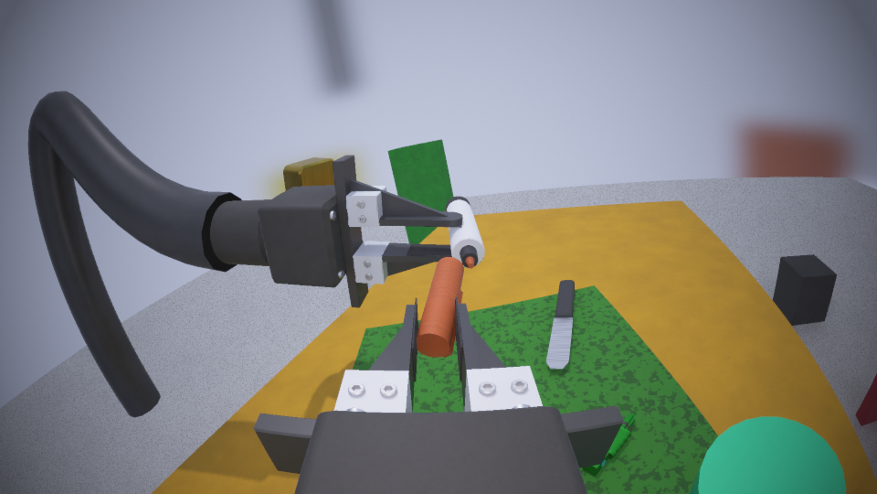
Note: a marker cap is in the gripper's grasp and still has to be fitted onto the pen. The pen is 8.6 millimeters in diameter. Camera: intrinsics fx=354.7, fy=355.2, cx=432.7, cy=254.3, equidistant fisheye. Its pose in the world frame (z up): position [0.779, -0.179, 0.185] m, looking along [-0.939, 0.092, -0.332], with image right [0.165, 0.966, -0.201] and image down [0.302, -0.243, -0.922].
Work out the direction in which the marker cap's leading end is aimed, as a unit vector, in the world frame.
[-0.90, 0.38, 0.20]
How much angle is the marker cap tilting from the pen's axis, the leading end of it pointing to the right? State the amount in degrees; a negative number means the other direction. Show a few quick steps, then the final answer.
Leading end at (450,268)
30 mm back along its center line: (439,313)
If it were straight, that would be at (454,305)
The difference has a component of 16.0 px to the left
At about 2.65 px/mm, that's 16.0 / 2.65 = 6.0 mm
Its tail end leans asin(6.0 / 30) = 12° that way, so its leading end points to the right
Final answer: 12
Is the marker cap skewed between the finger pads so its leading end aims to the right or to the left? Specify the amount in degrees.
Right, 10 degrees
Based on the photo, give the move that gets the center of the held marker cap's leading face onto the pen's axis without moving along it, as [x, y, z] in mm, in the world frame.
[1.6, 9.3, -1.9]
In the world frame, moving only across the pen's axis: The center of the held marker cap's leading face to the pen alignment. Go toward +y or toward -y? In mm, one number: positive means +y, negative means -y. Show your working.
Move to the right ≈ 9.4 mm, along [0.18, 0.98, -0.03]
Move away from the viewer ≈ 1.6 mm, along [-0.10, -0.01, -1.00]
y: 9.4 × 0.98 + 1.6 × -0.01 = 9.2 mm
Final answer: 9.2
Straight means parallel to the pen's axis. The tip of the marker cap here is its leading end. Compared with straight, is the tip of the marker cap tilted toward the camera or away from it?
The tip is tilted 7° toward the camera.
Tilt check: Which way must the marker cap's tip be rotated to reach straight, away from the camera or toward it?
The tip must be rotated 7° away from the camera.
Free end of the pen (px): (471,265)
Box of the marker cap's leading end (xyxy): [436, 256, 464, 279]
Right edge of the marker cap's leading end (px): (464,267)
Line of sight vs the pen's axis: 28 degrees
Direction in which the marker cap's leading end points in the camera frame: [0.17, -0.55, 0.82]
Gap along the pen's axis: 2.0 mm
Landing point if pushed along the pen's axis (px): (450,266)
